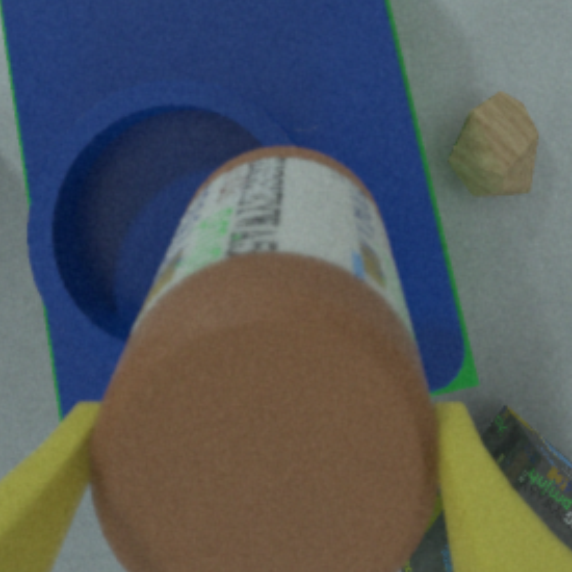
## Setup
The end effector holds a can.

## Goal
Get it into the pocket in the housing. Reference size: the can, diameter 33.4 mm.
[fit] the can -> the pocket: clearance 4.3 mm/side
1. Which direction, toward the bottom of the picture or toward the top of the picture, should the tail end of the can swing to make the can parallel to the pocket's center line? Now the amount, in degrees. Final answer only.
14 deg up
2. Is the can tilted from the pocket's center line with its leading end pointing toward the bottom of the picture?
no
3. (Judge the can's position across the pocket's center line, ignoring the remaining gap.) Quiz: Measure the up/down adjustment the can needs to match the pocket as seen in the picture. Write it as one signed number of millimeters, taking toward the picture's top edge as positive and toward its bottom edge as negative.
+3 mm
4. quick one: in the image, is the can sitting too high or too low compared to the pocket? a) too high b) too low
b
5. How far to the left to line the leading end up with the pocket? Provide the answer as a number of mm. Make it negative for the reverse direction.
+20
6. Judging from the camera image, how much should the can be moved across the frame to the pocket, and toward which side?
20 mm toward the left
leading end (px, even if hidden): (283, 244)
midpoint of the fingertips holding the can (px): (271, 419)
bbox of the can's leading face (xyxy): [193, 156, 371, 332]
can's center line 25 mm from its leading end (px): (278, 303)
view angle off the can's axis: 18 deg
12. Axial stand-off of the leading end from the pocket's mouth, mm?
Hard to tell from nearly end-on: roughly 8 to 27 mm. A look from the side would settle it.
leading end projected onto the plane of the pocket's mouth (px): (287, 240)
